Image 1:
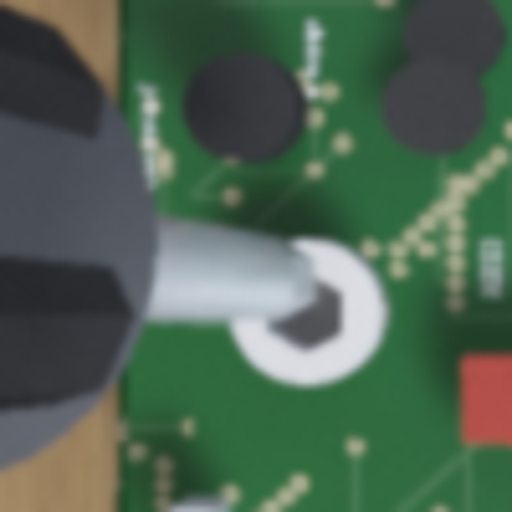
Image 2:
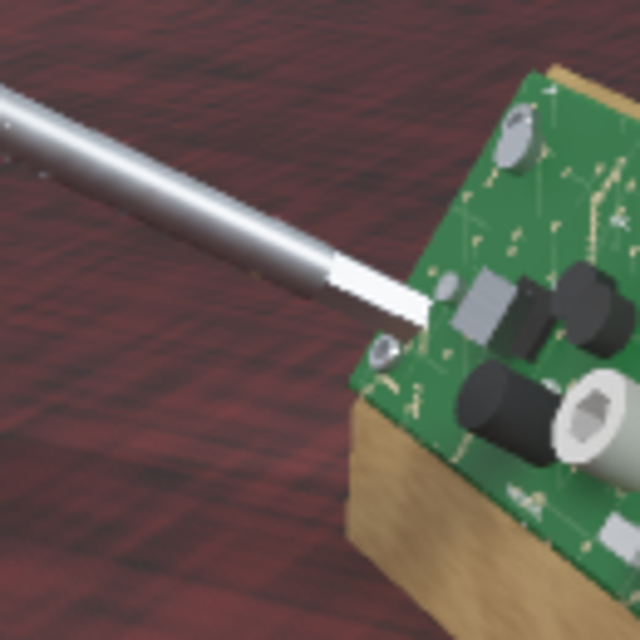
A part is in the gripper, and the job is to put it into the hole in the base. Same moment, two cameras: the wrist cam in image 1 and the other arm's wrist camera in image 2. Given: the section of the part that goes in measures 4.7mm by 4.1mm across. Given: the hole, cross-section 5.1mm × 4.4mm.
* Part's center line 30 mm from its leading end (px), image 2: (103,170)
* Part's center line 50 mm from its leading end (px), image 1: (104,262)
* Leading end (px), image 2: (415,319)
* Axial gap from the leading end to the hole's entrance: 18.1 mm
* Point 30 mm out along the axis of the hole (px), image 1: (255,330)
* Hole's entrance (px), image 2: (589,416)
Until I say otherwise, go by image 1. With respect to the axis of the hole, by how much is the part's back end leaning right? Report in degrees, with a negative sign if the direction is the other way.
-3
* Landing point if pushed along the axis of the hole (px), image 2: (575,406)
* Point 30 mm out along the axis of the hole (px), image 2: (315,267)
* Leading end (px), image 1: (277,279)
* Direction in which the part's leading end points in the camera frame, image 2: [0.81, 0.34, 0.48]
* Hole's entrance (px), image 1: (305,312)
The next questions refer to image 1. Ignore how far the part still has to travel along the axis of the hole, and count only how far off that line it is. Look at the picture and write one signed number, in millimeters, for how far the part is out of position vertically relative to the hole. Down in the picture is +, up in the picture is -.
-2.4 mm
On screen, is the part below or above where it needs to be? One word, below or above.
above
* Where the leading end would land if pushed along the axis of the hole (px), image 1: (305,272)
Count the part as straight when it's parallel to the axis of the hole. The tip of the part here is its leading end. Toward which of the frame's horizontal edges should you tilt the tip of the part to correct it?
Toward the top edge
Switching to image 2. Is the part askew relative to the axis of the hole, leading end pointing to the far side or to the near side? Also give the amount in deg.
Near side, 2°
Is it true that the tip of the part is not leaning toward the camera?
No
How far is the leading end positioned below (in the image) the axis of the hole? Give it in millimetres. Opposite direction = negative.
-0.2
